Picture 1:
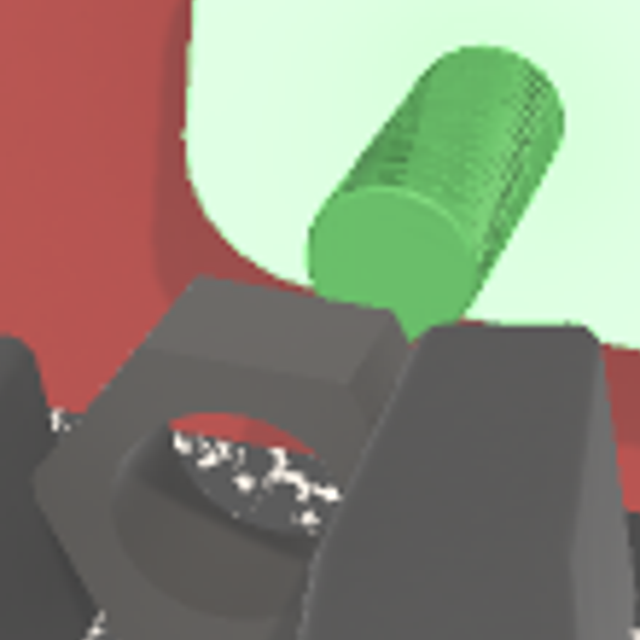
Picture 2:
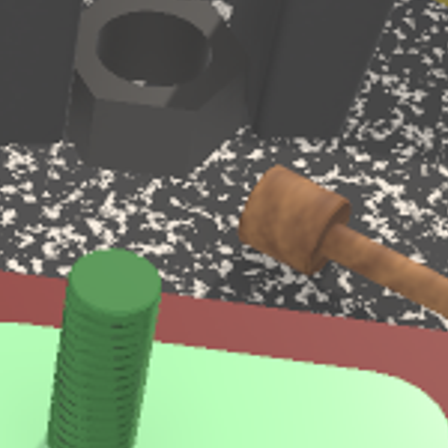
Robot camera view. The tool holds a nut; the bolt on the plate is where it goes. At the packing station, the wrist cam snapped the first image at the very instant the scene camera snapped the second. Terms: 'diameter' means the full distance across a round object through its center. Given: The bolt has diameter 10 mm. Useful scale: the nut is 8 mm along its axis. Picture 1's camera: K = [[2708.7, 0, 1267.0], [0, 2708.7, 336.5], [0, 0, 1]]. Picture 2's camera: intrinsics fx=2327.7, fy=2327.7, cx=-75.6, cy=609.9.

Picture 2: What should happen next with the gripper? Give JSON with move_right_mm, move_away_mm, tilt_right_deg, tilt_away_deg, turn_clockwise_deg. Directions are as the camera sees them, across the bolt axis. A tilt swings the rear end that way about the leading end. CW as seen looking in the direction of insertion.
{"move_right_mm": -0.2, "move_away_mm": -0.1, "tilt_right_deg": 0, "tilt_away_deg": 0, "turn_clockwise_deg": 0}

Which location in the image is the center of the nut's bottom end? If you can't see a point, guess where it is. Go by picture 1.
[285, 436]

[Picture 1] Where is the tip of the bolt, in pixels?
[390, 267]

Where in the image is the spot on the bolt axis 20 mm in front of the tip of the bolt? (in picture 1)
[287, 425]

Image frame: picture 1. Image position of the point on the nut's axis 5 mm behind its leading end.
[254, 483]

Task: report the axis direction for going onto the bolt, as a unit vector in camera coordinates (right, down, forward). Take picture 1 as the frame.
[-0.04, -0.42, 0.91]

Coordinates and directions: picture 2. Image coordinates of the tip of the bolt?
[115, 279]

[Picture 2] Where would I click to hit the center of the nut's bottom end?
[142, 119]

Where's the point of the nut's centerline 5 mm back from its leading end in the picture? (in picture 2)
[148, 78]

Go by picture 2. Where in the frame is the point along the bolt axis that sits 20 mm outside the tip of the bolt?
[138, 129]

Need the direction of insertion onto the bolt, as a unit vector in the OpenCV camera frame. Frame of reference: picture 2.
[-0.05, 0.61, 0.79]

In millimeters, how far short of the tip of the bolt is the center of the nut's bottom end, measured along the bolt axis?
21 mm

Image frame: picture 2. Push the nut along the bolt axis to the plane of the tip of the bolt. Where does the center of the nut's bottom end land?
[117, 279]

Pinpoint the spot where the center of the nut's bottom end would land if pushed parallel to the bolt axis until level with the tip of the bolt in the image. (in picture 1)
[394, 267]
